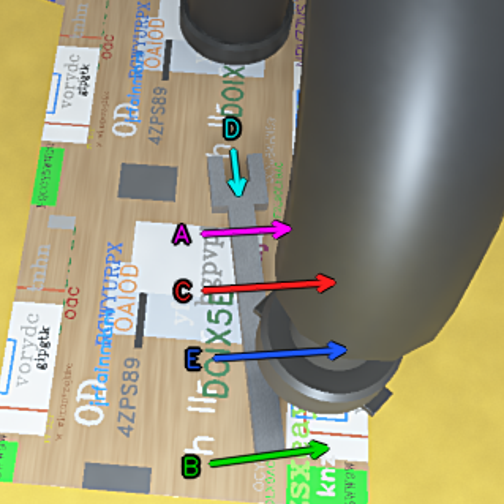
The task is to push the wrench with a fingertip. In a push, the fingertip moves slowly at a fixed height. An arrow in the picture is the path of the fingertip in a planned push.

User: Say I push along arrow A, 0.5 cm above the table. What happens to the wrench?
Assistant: It slides, and turns clockwise by about 25° (seen from above).
